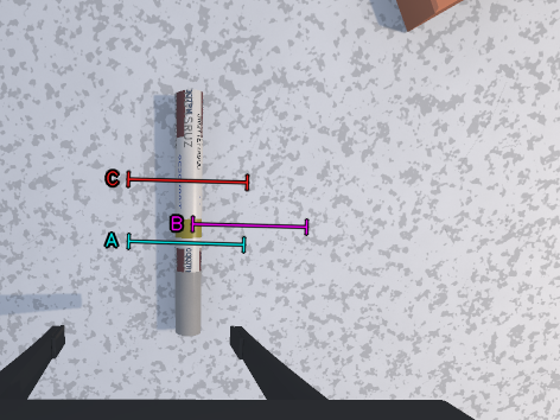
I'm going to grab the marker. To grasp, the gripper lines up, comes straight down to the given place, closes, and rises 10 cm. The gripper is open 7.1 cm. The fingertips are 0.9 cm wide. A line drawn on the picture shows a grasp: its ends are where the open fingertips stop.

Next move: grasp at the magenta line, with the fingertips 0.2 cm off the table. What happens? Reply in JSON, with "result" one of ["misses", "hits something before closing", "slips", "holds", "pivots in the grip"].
{"result": "hits something before closing"}
